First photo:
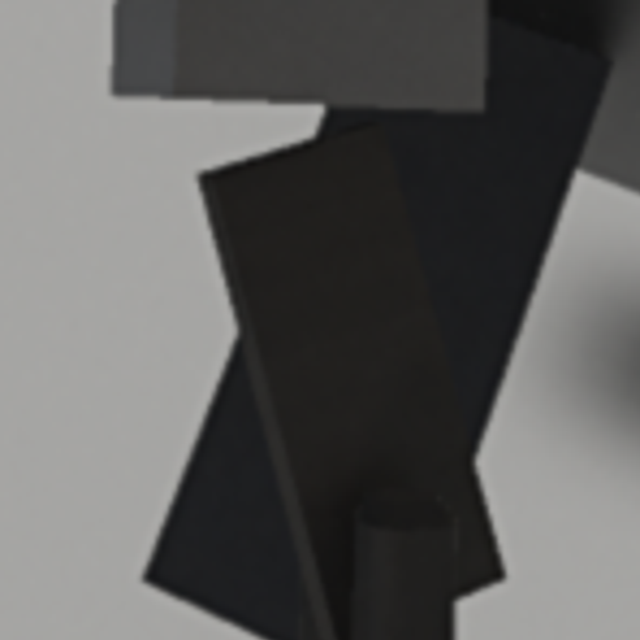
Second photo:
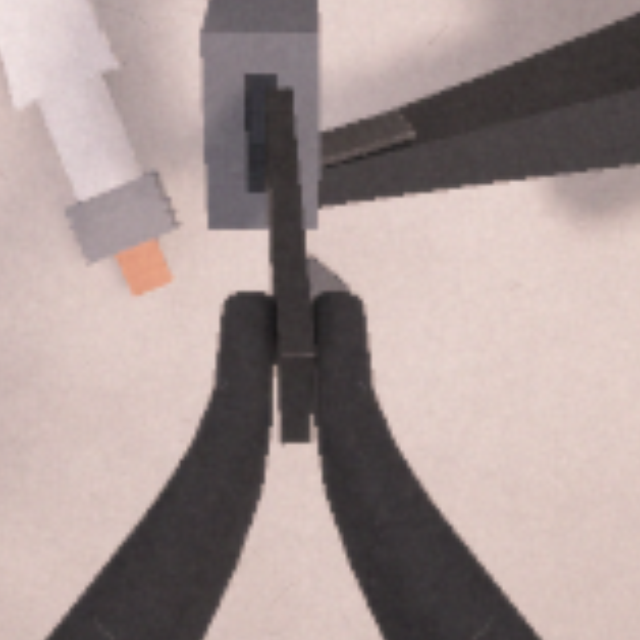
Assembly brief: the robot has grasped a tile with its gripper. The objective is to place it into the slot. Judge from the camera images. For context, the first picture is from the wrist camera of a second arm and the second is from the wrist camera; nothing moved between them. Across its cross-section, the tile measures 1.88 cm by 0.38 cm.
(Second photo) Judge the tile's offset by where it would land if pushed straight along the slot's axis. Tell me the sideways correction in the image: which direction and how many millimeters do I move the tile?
Left, 2.5 mm
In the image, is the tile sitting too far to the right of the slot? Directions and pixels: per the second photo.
Yes
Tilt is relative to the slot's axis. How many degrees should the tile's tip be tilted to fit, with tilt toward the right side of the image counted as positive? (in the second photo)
4.2°
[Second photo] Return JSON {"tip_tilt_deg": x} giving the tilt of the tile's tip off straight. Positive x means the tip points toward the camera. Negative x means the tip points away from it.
{"tip_tilt_deg": 16.8}
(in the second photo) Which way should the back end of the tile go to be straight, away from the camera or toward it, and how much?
Toward the camera, 16.8 degrees.
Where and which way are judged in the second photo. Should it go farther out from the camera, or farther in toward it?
Farther out from the camera, 1.7 mm.
